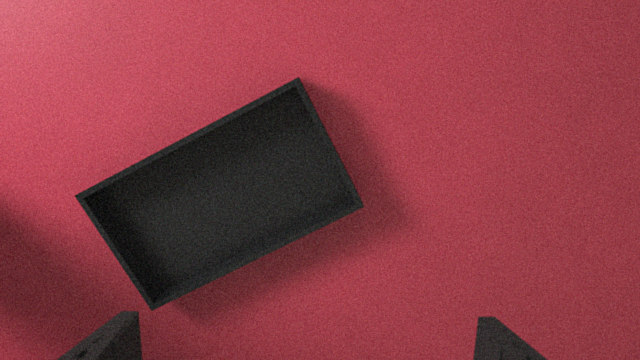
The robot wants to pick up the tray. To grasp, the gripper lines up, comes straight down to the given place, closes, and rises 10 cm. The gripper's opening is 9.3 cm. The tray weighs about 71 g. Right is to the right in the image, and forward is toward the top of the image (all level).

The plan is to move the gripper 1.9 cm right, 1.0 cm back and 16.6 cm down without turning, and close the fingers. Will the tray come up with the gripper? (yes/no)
yes

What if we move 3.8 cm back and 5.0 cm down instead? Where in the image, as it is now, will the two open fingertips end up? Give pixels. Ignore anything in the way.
[197, 347] and [423, 350]

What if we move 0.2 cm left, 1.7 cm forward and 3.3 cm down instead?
[169, 237] and [439, 242]

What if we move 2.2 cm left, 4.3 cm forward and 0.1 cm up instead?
[34, 188] and [402, 195]

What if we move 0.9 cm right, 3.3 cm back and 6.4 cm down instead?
[224, 319] and [435, 322]

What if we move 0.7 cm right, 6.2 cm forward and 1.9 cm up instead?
[108, 116] and [568, 127]
